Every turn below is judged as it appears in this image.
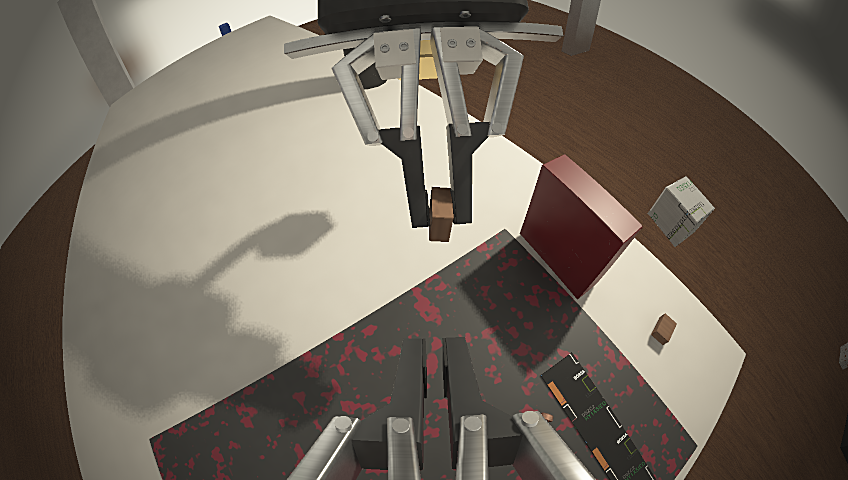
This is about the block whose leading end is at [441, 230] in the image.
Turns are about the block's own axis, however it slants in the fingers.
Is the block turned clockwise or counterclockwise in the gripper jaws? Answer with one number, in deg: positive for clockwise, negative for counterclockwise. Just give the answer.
7
